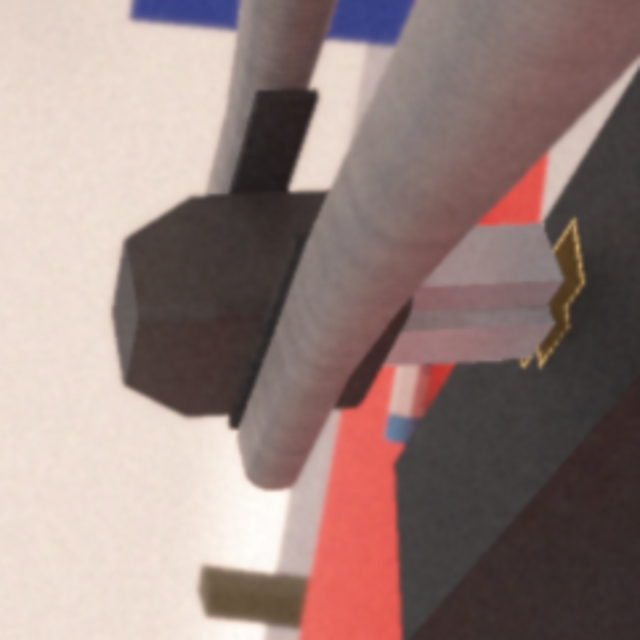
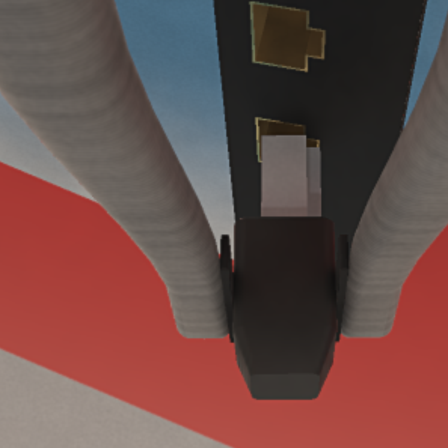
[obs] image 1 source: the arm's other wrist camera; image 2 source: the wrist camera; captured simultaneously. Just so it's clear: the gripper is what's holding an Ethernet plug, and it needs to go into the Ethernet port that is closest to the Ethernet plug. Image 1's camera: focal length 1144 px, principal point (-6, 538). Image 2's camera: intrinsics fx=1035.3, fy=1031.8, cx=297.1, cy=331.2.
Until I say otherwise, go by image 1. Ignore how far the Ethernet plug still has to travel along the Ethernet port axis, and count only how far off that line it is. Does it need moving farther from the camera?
Yes.

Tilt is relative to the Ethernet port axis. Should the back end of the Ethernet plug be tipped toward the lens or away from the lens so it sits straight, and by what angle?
Away from the lens, 8°

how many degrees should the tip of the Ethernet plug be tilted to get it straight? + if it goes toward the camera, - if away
+8°
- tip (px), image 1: (527, 293)
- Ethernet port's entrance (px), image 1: (548, 296)
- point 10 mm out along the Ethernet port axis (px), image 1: (441, 285)
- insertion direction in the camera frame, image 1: [0.99, 0.12, -0.04]
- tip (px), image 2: (283, 154)
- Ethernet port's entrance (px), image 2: (281, 144)
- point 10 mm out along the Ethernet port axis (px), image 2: (268, 199)
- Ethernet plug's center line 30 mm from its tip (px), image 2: (284, 335)
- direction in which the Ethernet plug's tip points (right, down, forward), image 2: [-0.01, -0.93, 0.38]
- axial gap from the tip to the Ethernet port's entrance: 2.5 mm
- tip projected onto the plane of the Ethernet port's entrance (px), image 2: (287, 141)
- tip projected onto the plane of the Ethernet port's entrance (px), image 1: (554, 296)

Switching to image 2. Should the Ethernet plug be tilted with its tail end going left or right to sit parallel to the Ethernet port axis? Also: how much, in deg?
left, 11 degrees

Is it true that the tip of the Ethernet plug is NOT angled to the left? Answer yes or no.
no
